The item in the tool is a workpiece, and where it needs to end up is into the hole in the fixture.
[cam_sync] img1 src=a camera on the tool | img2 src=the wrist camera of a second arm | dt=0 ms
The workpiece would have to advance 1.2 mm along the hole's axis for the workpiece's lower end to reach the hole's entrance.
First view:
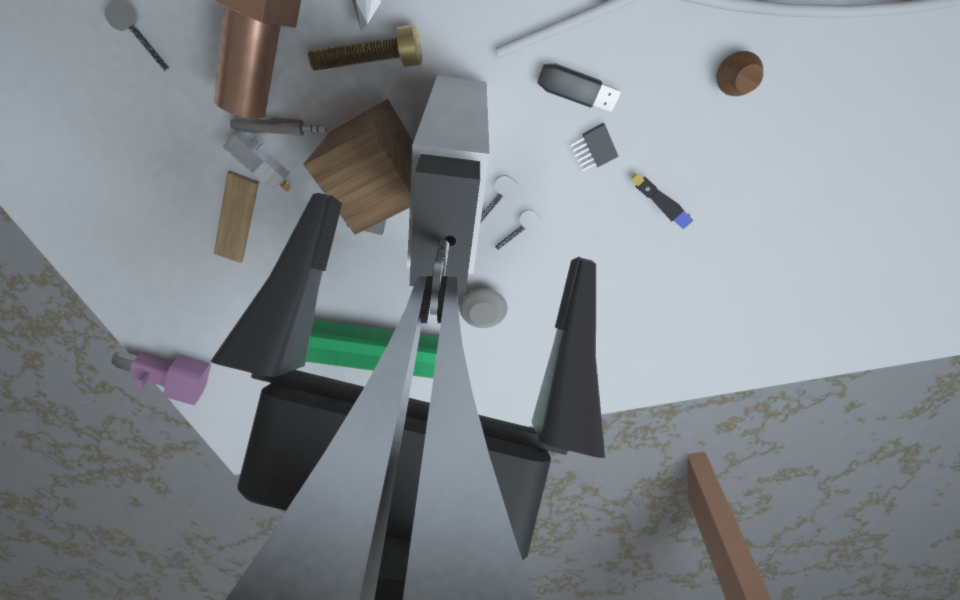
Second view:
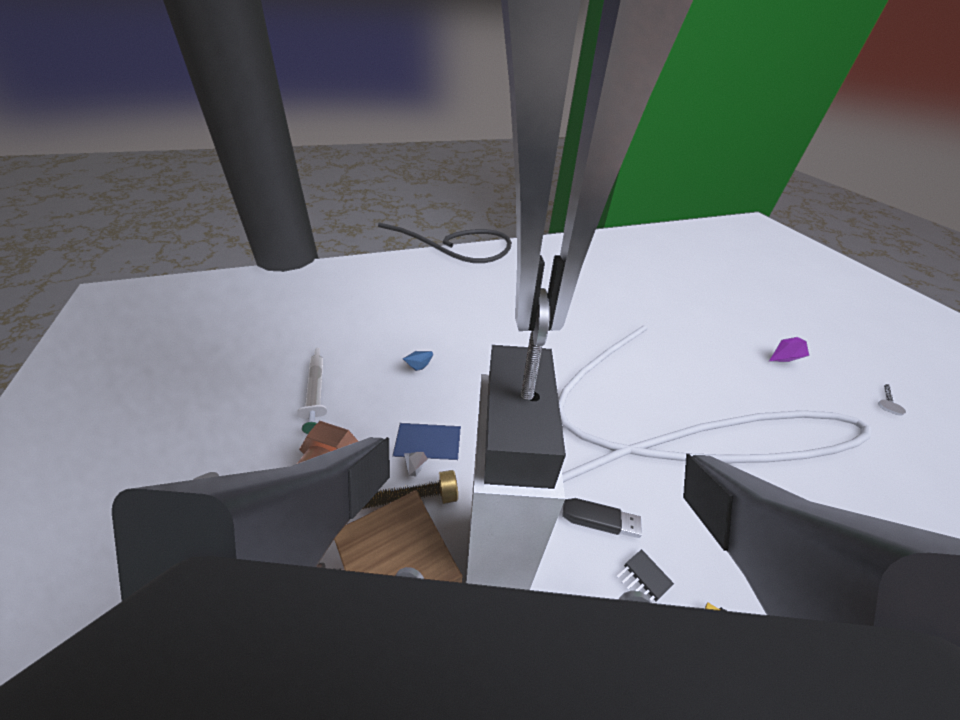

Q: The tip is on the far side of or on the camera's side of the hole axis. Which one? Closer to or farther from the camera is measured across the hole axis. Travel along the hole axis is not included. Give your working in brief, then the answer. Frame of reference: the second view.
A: The second view: tip at [526, 395], hole at [533, 396]
The first view: tip at [443, 244], hole at [450, 240]
Let g be the gap along the axis, d the offset away from the second view's camera, and s the offset to the right in the second view
s ≈ -2.0 mm
In the second view it looks -0.2 mm out along the axis: 0.69 g + 0.72 d + 0.01 s = -0.2
In the first view it looks 1.5 mm out along the axis: 0.48 g - 0.86 d + 0.16 s = 1.5
Solving: g = 1.2 mm, d = -1.4 mm
=> Camera's side
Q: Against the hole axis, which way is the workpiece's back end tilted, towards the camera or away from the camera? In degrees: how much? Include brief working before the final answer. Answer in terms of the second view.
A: Tip at [526, 395]
30 mm back along its center line: [540, 316]
If it were straight, that would be at [541, 318]
The difference has a component of 1.7 px away from the camera
At about 2.22 px/mm, that's 1.7 / 2.22 = 0.8 mm
Its back end leans asin(0.8 / 30) = 2° that way, so its tip points towards the camera
=> Away, 2 degrees
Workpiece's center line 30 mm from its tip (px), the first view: [436, 288]
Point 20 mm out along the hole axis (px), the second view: [543, 348]
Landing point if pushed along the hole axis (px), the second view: [526, 398]
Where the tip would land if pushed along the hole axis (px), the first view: [443, 242]
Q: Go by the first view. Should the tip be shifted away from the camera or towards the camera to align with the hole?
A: Towards
